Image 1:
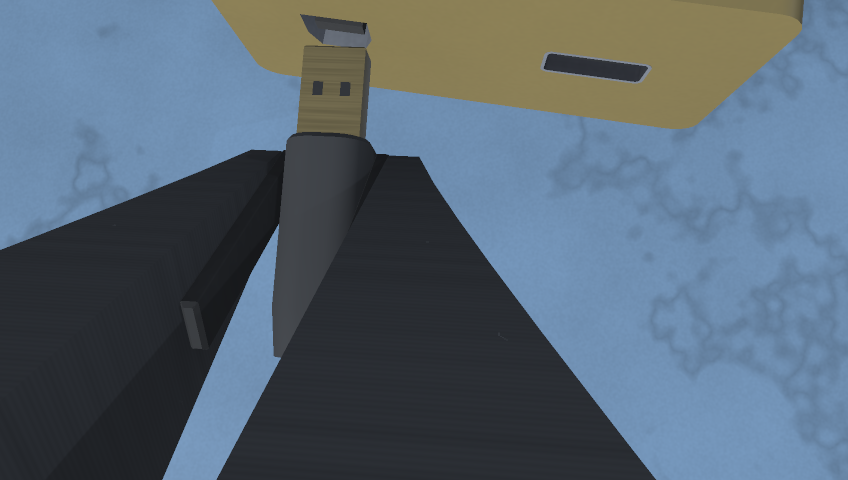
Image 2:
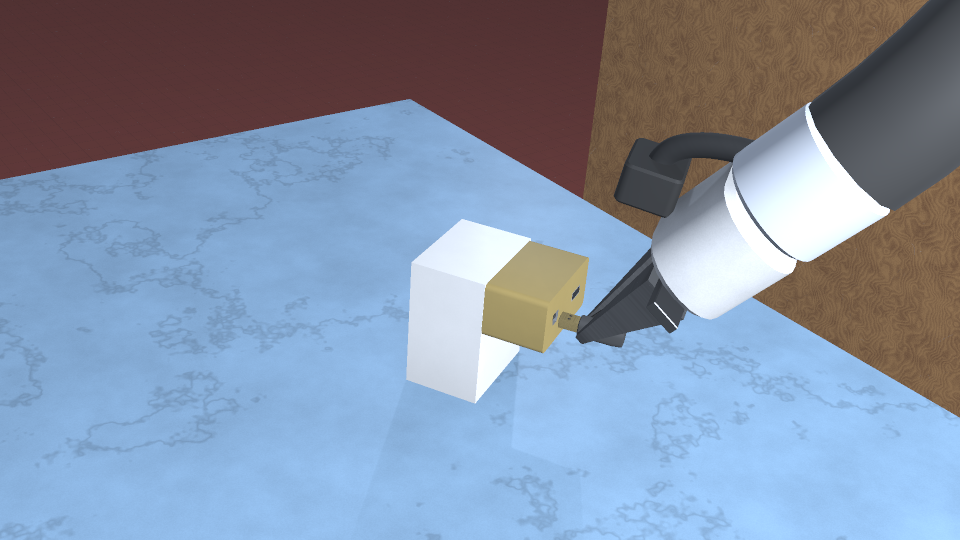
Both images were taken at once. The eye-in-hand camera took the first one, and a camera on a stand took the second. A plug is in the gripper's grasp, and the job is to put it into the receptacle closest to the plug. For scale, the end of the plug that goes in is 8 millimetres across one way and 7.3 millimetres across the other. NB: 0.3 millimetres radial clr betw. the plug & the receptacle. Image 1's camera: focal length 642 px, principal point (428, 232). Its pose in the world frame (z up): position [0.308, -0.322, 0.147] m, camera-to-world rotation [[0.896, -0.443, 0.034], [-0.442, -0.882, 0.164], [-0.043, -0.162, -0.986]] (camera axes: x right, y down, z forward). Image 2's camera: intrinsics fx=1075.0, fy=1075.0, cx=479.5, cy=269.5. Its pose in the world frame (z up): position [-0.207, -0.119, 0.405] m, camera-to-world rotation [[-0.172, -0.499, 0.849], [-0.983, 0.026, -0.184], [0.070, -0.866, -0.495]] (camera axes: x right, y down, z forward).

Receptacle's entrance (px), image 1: (338, 33)
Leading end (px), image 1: (340, 56)
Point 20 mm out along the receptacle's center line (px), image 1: (310, 178)
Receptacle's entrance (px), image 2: (555, 317)
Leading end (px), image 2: (559, 319)
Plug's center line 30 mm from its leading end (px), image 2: (608, 333)
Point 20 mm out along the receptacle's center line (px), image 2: (586, 327)
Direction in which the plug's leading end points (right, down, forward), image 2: [-0.93, -0.26, 0.24]
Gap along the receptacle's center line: 2.9 mm
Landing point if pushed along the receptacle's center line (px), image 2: (555, 318)
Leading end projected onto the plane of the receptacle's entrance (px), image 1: (344, 36)
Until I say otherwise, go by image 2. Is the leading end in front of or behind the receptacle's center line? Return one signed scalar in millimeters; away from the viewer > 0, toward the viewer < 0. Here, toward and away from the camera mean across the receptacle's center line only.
1.0
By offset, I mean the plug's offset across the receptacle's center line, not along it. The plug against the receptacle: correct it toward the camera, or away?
toward the camera
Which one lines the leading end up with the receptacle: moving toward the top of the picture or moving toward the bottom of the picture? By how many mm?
Up, 0.3 mm
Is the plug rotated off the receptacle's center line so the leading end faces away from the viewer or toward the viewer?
Toward
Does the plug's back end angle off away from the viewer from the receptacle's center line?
Yes
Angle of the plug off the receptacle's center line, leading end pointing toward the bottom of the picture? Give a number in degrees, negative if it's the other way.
1
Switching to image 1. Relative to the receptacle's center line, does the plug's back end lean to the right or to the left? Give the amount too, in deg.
Right, 6°
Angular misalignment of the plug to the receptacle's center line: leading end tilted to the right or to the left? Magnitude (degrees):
Left, 6°
